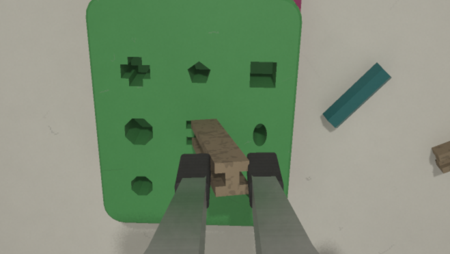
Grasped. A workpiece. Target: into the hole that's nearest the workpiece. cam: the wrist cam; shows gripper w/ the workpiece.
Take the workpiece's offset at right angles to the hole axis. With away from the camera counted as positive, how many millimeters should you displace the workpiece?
4 mm

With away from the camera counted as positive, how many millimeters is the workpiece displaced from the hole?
-4 mm

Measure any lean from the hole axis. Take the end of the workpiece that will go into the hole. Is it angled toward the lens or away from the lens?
Away from the lens

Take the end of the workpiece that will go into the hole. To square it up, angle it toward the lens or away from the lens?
Toward the lens

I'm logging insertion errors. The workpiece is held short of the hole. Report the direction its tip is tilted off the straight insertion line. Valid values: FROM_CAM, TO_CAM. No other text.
FROM_CAM

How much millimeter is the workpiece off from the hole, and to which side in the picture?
2 mm to the right

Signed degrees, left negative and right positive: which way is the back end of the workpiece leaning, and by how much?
+10°

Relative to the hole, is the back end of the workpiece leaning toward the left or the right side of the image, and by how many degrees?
Toward the right side, 10 degrees
